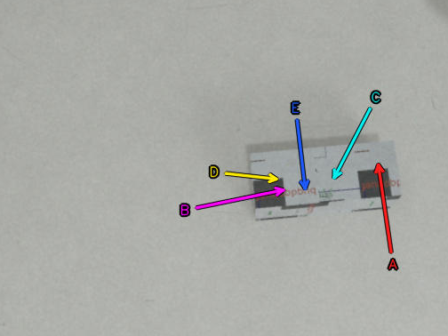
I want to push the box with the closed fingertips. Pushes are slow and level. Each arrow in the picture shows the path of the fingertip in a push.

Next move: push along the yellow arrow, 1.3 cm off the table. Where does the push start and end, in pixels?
From (226, 173) to (276, 179)

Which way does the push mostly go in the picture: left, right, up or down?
right

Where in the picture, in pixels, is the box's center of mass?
(322, 182)

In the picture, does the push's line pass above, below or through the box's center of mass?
Through it

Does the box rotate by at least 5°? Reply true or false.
false
